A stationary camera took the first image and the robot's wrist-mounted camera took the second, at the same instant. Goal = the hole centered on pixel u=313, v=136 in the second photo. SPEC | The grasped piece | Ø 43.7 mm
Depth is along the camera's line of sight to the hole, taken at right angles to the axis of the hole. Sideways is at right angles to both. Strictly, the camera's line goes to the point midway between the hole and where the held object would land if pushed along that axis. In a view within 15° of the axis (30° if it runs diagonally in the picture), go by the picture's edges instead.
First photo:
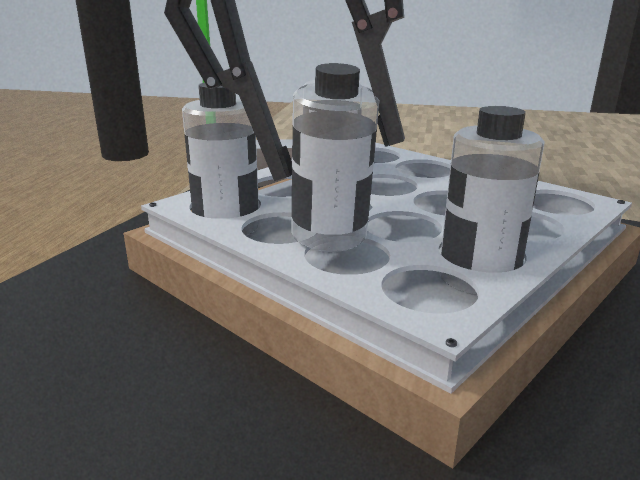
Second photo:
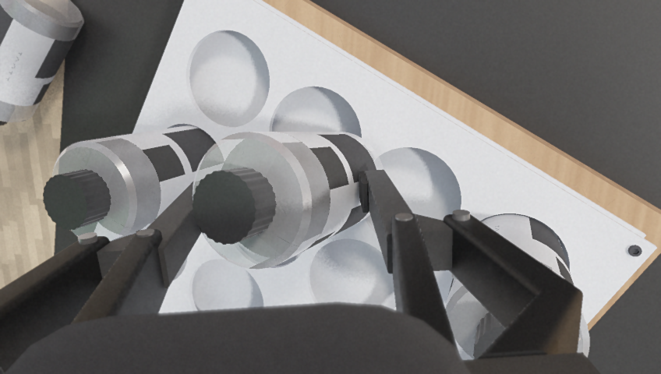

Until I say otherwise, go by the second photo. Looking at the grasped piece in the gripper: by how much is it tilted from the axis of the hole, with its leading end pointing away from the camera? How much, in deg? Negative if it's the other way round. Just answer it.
-0.5
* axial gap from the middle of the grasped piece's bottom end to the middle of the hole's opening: 2.4 mm

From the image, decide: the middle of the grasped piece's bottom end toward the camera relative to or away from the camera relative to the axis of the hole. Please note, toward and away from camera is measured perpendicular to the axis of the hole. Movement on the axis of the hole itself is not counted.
toward

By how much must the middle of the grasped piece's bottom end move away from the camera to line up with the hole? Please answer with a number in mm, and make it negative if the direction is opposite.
+4.7
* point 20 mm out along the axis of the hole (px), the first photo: [348, 220]
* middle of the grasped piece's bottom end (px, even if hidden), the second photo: [340, 178]
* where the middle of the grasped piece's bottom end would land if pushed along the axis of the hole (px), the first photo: [328, 237]
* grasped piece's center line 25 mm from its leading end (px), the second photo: [319, 184]
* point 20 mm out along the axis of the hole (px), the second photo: [297, 141]
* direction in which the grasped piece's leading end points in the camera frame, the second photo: [0.38, -0.10, 0.92]

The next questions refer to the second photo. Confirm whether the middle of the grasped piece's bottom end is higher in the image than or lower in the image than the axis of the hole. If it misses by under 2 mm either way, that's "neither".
lower

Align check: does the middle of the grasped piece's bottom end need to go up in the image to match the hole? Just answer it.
yes
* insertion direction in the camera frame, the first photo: [0.00, 0.90, 0.43]
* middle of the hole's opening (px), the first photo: [347, 253]

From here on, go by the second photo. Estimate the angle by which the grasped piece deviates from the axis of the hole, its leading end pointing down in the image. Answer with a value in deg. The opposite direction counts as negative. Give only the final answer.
+6.4

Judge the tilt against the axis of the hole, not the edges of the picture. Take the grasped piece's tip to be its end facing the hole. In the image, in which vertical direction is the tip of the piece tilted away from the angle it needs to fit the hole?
Down
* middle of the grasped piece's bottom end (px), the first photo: [328, 233]
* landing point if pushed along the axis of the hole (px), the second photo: [342, 177]
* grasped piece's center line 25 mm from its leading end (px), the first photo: [331, 194]
